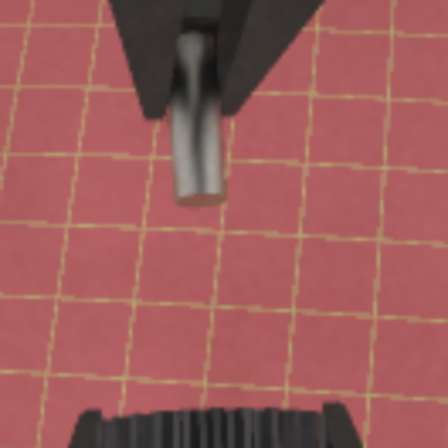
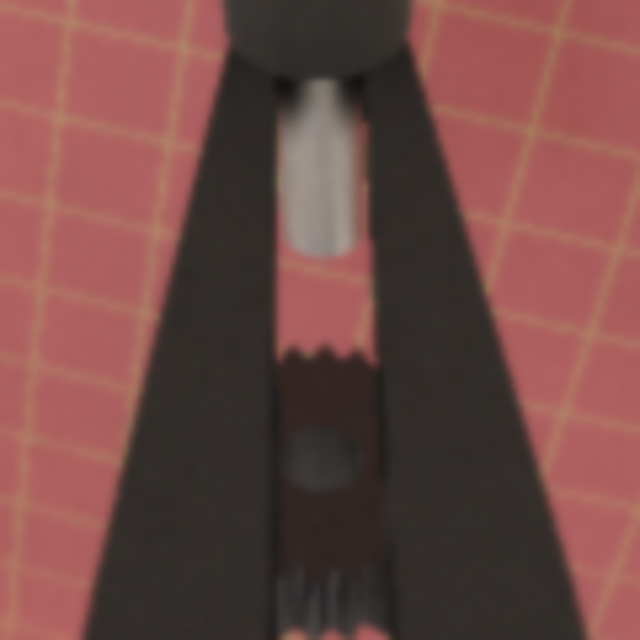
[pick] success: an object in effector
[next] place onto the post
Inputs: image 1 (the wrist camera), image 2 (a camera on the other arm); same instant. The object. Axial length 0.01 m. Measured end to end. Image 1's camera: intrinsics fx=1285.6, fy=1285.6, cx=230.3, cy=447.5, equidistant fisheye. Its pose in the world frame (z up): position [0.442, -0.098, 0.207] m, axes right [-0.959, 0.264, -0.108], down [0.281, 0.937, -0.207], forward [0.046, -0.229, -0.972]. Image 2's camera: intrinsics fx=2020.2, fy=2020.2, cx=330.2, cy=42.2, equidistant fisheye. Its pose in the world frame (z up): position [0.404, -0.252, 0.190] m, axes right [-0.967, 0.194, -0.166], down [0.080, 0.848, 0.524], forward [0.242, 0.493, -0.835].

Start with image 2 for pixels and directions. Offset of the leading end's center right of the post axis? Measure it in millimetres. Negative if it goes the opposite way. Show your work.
Leading end at (321, 458), post at (323, 227)
Gap along the axis ≈ 26.9 mm
Pushed straight on, it lands at (314, 244)
Its miss has a component of 9.6 px left
Scale that way ≈ 12.76 px/mm
Offset = 9.6 / 12.76 = 0.8 mm
=> -0.8
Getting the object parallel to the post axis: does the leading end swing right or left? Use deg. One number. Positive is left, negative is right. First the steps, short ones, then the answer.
Leading end at (321, 458)
10 mm back along its center line: (318, 525)
If it were straight, that would be at (323, 525)
The difference has a component of 5.0 px left
At about 10.96 px/mm, that's 5.0 / 10.96 = 0.5 mm
Its tail end leans asin(0.5 / 10) = 3° that way, so its leading end points right
=> +3
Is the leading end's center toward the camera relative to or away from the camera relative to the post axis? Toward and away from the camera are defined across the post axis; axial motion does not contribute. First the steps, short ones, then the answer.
Image 2: leading end at (321, 458), post at (323, 227)
Image 1: leading end at (213, 421), post at (201, 200)
Let g be the gap along the axis, d the offset away from image 2's camera, and s the offset to the right in image 2
s ≈ -0.8 mm
In image 2 it looks 20.2 mm out along the axis: 0.71 g - 0.71 d = 20.2
In image 1 it looks 25.4 mm out along the axis: 0.96 g + 0.27 d + 0.02 s = 25.4
Solving: g = 26.9 mm, d = -1.5 mm
=> toward
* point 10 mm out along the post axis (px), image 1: (207, 281)
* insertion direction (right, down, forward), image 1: [-0.08, -0.99, 0.08]
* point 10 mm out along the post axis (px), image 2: (325, 313)
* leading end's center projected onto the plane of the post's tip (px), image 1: (195, 196)
